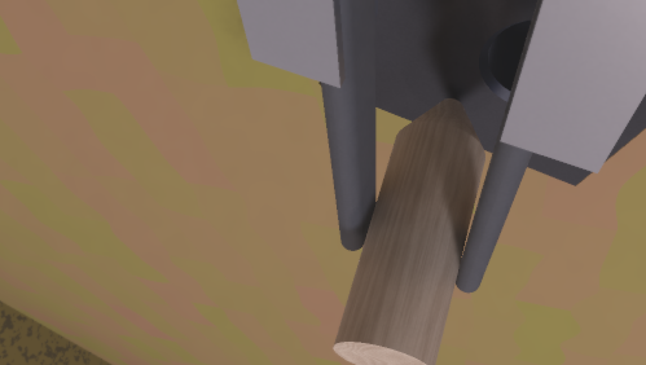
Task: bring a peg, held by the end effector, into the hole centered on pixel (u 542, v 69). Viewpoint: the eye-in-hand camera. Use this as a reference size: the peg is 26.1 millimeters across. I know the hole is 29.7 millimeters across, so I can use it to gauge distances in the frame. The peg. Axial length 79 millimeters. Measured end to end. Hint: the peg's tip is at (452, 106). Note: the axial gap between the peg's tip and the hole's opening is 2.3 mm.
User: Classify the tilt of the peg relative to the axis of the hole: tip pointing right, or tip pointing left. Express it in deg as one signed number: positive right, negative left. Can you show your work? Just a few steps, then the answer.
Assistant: Tip at (452, 106)
50 mm back along its center line: (410, 259)
If it were straight, that would be at (409, 259)
The difference has a component of 0.8 px right
At about 3.76 px/mm, that's 0.8 / 3.76 = 0.2 mm
Its back end leans asin(0.2 / 50) = 0° that way
=> 0
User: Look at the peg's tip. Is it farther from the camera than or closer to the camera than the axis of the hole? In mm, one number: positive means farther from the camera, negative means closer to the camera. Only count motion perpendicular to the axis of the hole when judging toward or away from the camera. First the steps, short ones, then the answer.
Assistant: Tip at (452, 106), hole at (542, 69)
Gap along the axis ≈ 2.3 mm
Pushed straight in, it lands at (453, 99)
Its miss has a component of 47.9 px farther from the camera
Scale that way ≈ 2.46 px/mm
Offset = 47.9 / 2.46 = 19.5 mm
=> 19.5
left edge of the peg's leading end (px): (441, 103)
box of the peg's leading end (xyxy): [441, 98, 463, 113]
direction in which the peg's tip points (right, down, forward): [0.26, -0.91, 0.31]
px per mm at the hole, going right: 3.9
